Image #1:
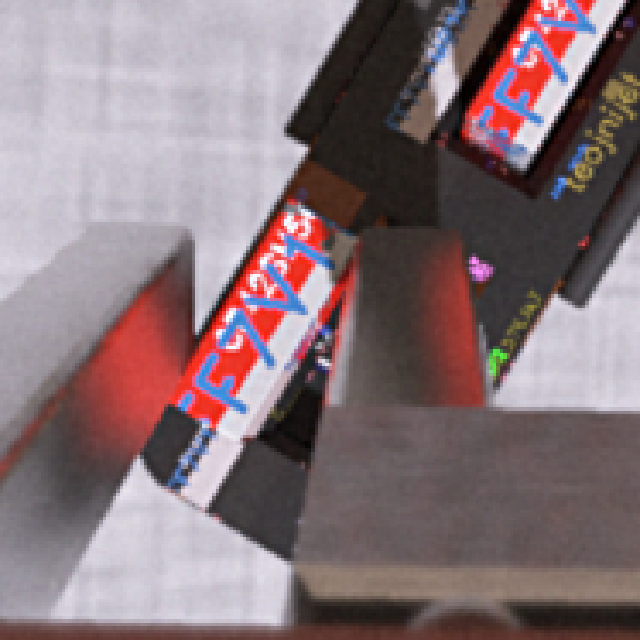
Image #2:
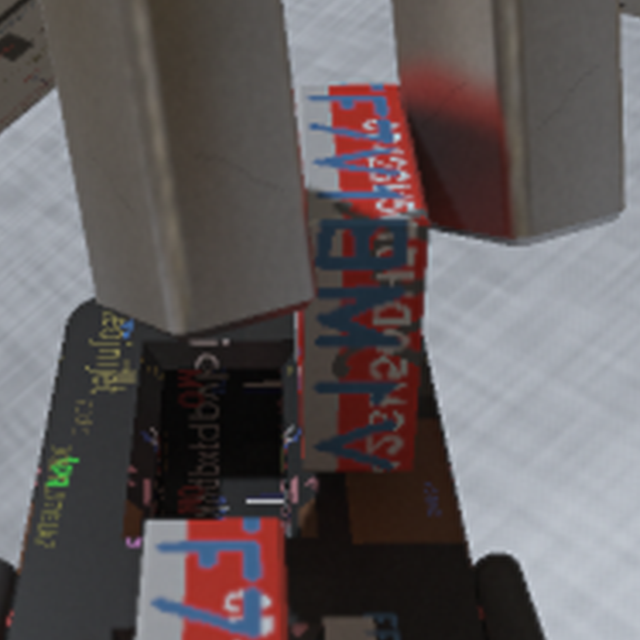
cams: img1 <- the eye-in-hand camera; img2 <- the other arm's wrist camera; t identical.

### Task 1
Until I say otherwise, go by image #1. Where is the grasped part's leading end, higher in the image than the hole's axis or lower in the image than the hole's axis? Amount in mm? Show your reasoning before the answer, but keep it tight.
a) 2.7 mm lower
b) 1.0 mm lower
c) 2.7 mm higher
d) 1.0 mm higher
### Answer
Leading end at (274, 332), hole at (370, 355)
Gap along the axis ≈ 1.8 mm
Pushed straight in, it lands at (275, 332)
Its miss has a component of 22.7 px up in the image
Scale that way ≈ 8.33 px/mm
Offset = 22.7 / 8.33 = 2.7 mm
Final answer: c

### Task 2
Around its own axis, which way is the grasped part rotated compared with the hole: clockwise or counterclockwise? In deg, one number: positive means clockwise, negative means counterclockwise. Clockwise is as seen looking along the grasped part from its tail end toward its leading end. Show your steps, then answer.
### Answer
Across its leading end, its midline runs from (221, 419) to (327, 246)
Matched to the hole, that would run from (221, 419) to (326, 246)
So it's rolled about 0°
Final answer: 0

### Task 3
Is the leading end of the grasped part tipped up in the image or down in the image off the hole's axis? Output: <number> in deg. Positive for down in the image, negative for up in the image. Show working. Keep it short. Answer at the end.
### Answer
Leading end at (274, 332)
20 mm back along its center line: (265, 320)
If it were straight, that would be at (259, 326)
The difference has a component of 6.2 px up in the image
At about 9.37 px/mm, that's 6.2 / 9.37 = 0.7 mm
Its tail end leans asin(0.7 / 20) = 2° that way, so its leading end points down in the image
Final answer: +2

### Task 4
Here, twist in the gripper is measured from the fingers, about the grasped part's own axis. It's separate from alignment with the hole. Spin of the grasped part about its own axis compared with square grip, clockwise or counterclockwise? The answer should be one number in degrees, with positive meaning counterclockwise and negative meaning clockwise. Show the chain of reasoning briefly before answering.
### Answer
Across its leading end, its midline runs from (221, 419) to (327, 246)
Square in the fingers, that would run from (272, 433) to (277, 231)
So it's rolled about 30° clockwise
Final answer: -30
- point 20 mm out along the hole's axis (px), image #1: (366, 352)
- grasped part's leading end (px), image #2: (348, 388)
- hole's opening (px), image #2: (221, 429)
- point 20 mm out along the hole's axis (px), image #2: (216, 212)
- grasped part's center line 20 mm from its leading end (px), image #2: (356, 176)
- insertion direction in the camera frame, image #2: [-0.01, 0.79, 0.61]
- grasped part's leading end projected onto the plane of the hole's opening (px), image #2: (347, 406)
